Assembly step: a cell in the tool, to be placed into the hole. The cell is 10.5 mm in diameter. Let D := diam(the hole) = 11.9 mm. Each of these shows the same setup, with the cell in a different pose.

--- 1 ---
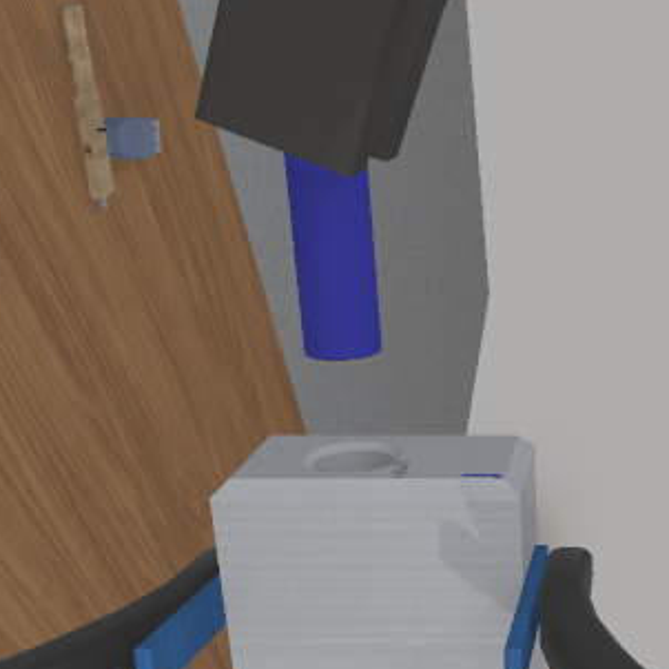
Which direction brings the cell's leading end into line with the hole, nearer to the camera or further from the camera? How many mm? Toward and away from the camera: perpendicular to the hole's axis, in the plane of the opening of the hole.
0.0 mm
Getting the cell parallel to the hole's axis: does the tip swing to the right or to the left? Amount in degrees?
0 degrees
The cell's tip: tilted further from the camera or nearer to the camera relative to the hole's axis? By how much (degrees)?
0 degrees
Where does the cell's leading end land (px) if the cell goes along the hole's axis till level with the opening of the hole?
(353, 456)

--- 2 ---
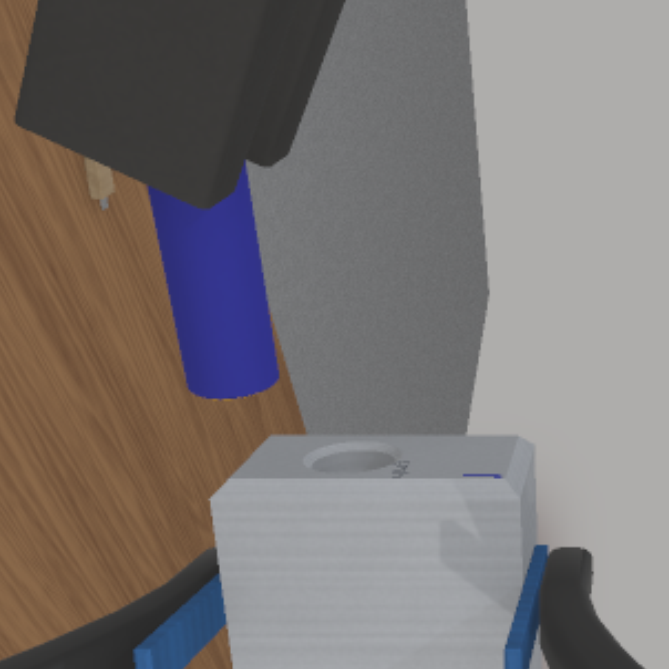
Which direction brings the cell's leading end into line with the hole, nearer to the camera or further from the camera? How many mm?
Further, 19.8 mm
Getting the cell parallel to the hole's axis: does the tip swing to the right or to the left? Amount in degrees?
Left, 2 degrees
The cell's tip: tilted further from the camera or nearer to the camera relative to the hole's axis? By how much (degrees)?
Further, 8 degrees
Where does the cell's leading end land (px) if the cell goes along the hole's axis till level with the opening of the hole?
(251, 517)

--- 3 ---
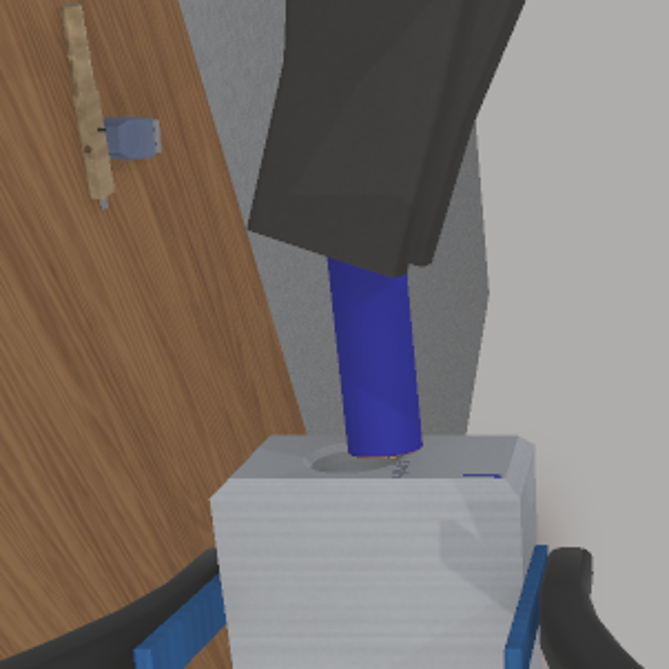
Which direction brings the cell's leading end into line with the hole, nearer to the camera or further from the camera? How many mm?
Further, 1.4 mm
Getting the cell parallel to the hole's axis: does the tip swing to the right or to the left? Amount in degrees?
Left, 1 degree
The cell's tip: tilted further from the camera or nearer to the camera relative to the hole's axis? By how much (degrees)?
Nearer, 6 degrees
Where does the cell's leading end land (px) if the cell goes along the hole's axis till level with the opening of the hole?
(386, 457)

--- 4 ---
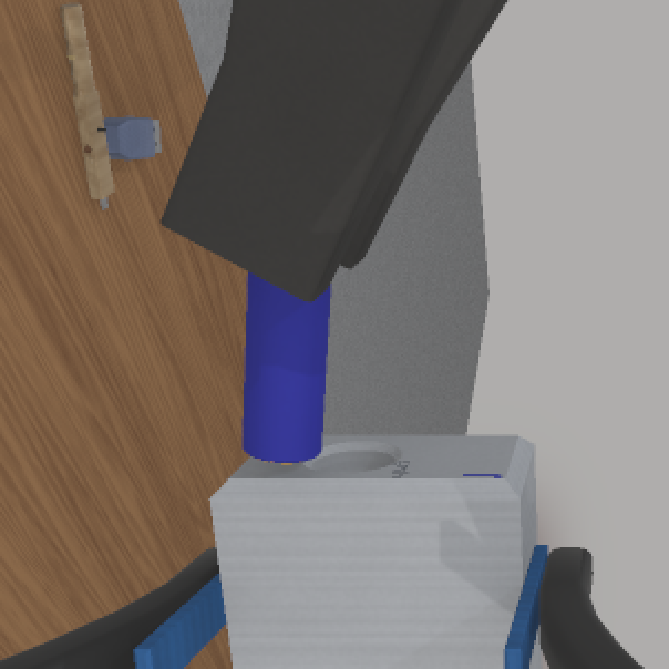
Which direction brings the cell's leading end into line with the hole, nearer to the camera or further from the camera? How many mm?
Further, 3.0 mm
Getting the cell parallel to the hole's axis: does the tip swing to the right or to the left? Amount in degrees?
Right, 8 degrees
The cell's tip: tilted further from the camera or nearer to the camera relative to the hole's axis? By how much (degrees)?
Further, 4 degrees
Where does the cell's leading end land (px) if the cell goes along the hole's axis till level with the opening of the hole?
(284, 469)

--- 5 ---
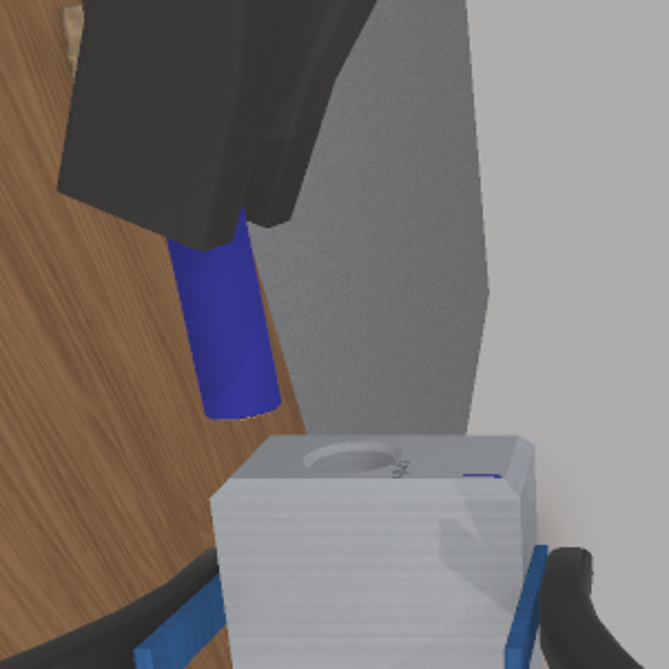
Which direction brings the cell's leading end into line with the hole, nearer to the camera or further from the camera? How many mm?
Nearer, 4.7 mm
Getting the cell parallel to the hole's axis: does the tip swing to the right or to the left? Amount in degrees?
Left, 4 degrees
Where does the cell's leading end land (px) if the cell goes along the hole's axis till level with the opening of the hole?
(249, 456)

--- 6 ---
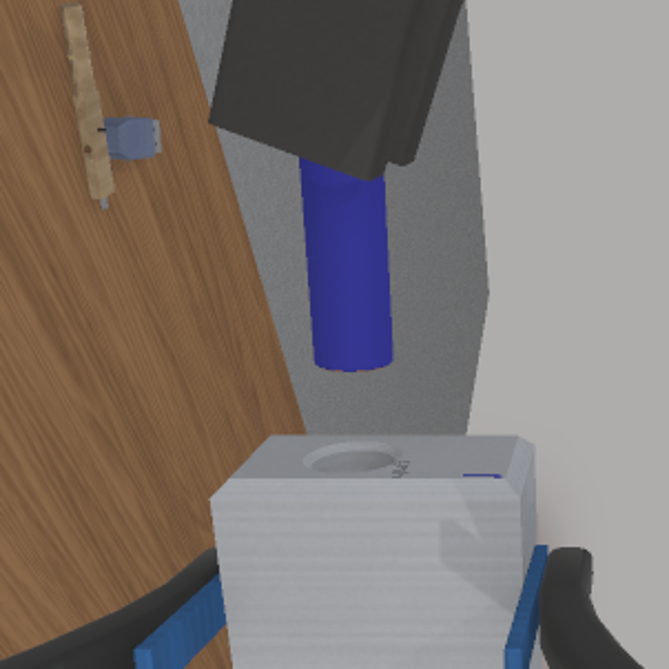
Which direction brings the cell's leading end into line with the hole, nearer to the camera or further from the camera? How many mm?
Further, 4.3 mm
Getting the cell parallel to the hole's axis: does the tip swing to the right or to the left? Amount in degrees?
Right, 1 degree
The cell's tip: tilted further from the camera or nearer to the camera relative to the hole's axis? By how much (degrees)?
Further, 1 degree
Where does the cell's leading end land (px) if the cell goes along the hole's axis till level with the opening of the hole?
(363, 465)

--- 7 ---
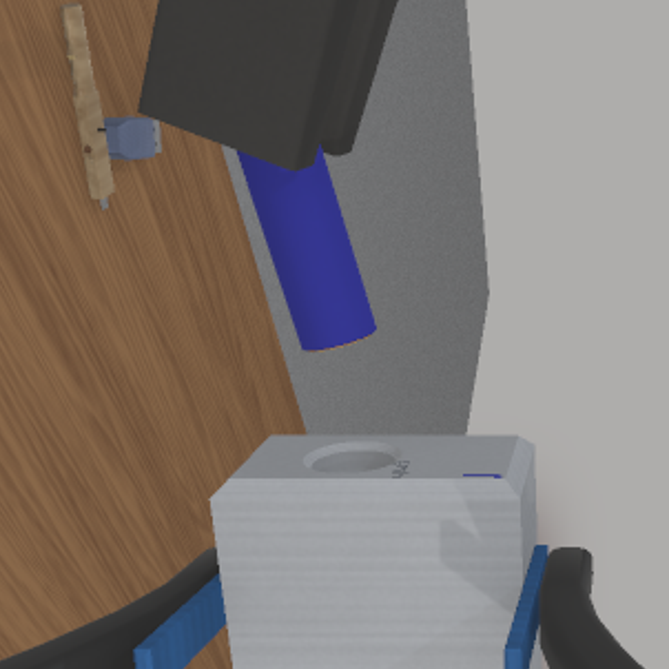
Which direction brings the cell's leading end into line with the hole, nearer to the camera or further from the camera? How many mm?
Further, 0.4 mm
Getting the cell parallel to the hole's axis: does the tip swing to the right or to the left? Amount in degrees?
Left, 12 degrees
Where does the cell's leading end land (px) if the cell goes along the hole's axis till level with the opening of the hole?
(351, 457)

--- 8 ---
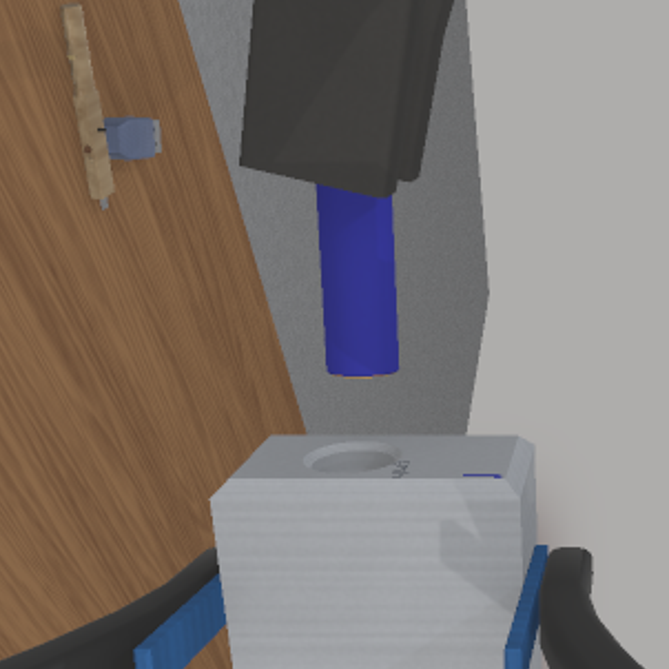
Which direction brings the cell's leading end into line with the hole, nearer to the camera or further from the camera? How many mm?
Nearer, 9.0 mm
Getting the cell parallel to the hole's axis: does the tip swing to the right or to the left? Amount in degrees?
Right, 2 degrees
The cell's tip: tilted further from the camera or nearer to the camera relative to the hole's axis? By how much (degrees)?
Nearer, 6 degrees
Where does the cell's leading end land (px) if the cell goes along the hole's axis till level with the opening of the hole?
(368, 436)
